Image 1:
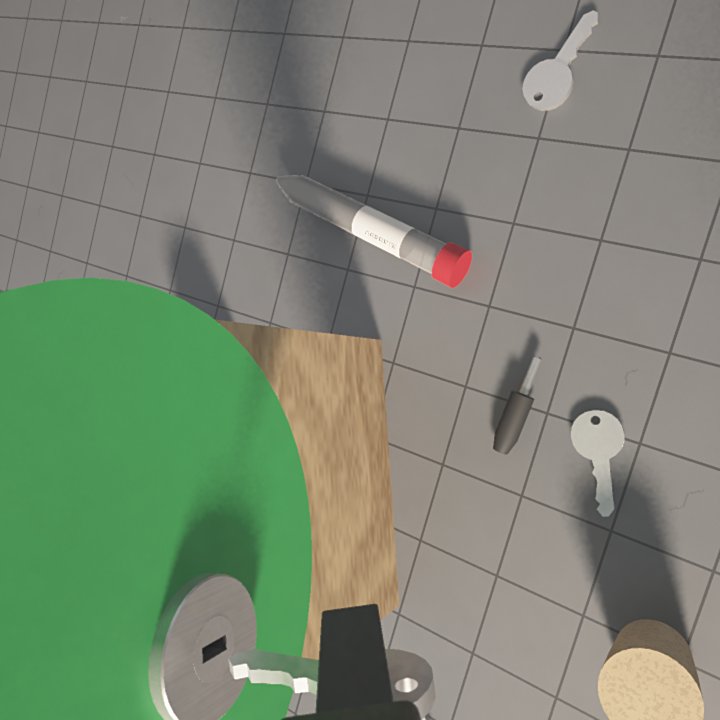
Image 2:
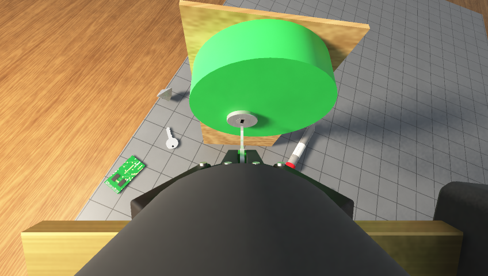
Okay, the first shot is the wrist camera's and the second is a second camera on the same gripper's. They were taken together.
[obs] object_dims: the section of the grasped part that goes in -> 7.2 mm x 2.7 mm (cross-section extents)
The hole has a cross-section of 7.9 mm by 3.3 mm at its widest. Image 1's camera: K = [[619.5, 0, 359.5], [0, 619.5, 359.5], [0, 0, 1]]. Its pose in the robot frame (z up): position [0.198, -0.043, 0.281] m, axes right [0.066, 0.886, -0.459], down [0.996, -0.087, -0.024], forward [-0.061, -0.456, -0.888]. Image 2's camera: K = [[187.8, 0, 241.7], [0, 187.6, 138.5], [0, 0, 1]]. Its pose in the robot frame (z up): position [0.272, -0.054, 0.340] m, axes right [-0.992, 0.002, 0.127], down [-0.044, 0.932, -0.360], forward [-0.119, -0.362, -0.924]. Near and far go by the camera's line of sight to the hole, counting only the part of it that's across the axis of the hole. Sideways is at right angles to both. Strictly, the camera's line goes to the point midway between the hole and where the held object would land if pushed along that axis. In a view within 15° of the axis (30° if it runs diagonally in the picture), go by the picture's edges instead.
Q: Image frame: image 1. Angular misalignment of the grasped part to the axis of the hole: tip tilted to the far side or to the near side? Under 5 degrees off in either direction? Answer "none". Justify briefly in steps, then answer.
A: If it were straight, the grasped part would be seen about 53° from end-on
It's seen about 51° from end-on
Its back end leans 53 - 51 = 2° to the near side, so its tip points to the far side
Final answer: none

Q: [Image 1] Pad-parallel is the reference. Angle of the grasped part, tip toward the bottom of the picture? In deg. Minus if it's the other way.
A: 1

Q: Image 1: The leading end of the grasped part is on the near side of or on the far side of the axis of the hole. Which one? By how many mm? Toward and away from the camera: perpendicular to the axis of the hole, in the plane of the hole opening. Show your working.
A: Image 1: tip at (232,662), hole at (214,648)
Image 2: tip at (241,126), hole at (242,121)
Let g be the gap along the axis, d the offset away from image 1's camera, and s the offset downward in image 1
s ≈ 1.9 mm
In image 1 it looks 4.3 mm out along the axis: 0.78 g + 0.62 d - 0.01 s = 4.3
In image 2 it looks -0.5 mm across the axis (right is positive): -0.56 d - 0.83 s = -0.5
Solving: g = 7.1 mm, d = -1.9 mm
Final answer: 1.9 mm to the near side

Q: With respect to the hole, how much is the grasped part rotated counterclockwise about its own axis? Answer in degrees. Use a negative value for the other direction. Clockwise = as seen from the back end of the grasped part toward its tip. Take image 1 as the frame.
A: 7
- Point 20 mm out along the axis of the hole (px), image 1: (291,661)
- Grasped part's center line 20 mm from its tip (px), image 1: (313,677)
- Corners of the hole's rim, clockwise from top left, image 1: (201,648), (226,634), (226,649), (202,664)
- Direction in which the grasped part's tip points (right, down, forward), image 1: [-0.87, 0.09, 0.49]
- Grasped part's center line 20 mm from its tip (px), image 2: (242,146)
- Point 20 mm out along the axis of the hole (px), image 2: (242,140)
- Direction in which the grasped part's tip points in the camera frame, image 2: [-0.01, -0.92, 0.39]
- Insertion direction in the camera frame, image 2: [0.00, -0.93, 0.36]
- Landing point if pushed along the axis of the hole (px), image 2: (241,120)
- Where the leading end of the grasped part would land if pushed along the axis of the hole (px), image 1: (206,657)

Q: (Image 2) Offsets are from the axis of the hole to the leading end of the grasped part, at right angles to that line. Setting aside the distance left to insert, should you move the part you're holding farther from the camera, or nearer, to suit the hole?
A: Farther
